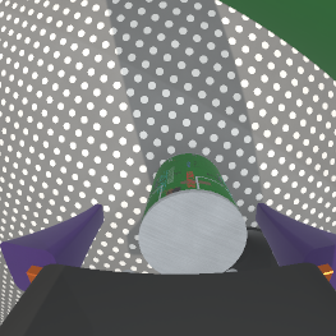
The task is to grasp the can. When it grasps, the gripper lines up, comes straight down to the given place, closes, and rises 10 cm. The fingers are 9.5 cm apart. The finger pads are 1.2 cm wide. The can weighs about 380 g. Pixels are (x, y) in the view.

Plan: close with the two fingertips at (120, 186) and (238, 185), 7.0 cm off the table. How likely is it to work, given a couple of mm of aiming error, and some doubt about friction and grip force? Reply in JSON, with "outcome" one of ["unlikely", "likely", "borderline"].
{"outcome": "borderline"}
